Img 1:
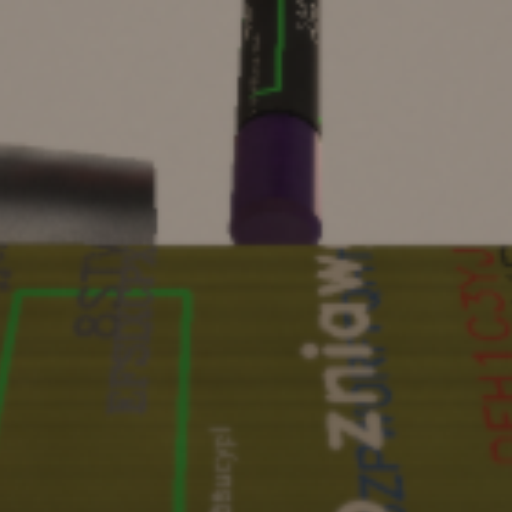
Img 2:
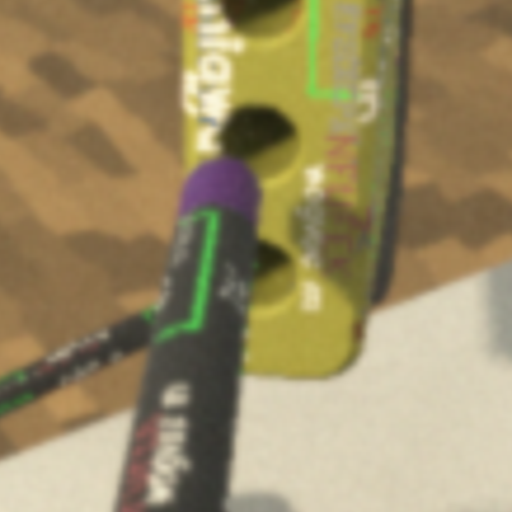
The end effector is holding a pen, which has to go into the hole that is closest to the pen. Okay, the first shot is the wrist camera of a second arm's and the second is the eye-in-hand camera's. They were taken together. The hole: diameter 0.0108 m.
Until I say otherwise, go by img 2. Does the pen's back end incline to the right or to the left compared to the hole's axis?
right

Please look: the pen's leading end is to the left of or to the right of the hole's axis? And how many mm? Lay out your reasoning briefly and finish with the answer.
Leading end at [223, 191], hole at [258, 145]
Gap along the axis ≈ 17.3 mm
Pushed straight in, it lands at [242, 134]
Its miss has a component of 18.9 px to the left
Scale that way ≈ 7.61 px/mm
Offset = 18.9 / 7.61 = 2.5 mm
Answer: left, 2.5 mm

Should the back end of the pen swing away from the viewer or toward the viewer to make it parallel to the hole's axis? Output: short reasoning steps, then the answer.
Leading end at [223, 191]
50 mm back along its center line: [189, 395]
If it were straight, that would be at [148, 411]
The difference has a component of 27.1 px toward the viewer
At about 8.53 px/mm, that's 27.1 / 8.53 = 3.2 mm
Its back end leans asin(3.2 / 50) = 4° that way, so its leading end points away from the viewer
Answer: away
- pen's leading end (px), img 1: [275, 237]
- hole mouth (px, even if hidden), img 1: [265, 349]
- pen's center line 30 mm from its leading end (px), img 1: [280, 54]
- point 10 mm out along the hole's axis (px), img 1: [263, 272]
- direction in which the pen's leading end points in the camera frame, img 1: [-0.03, 0.63, -0.78]
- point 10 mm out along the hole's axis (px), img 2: [248, 177]
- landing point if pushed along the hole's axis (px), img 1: [280, 365]

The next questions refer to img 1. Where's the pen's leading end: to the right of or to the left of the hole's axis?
right

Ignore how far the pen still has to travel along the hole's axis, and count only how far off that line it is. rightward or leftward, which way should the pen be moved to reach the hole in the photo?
leftward
